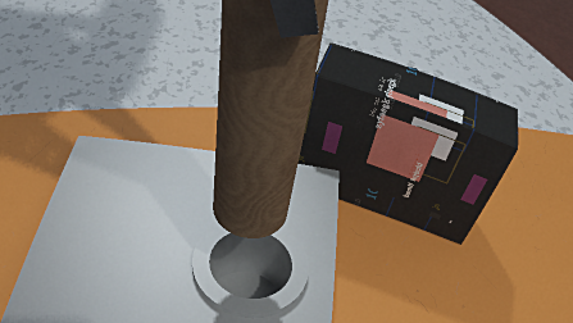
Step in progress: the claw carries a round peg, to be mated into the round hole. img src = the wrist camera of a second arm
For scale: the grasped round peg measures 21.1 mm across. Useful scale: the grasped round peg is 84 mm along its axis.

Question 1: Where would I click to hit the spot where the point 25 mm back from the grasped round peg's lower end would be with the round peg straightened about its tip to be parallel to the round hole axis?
[257, 149]

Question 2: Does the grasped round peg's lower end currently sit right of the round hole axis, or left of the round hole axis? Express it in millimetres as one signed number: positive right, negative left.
-3

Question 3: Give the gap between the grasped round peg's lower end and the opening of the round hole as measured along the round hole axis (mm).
25

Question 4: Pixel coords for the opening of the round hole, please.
[250, 262]

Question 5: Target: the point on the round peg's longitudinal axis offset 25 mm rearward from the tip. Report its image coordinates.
[257, 148]

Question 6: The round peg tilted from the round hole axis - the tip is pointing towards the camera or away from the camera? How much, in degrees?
1° towards

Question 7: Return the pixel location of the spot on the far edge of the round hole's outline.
[255, 230]

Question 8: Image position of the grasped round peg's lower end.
[249, 212]

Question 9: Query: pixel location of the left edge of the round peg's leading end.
[218, 207]
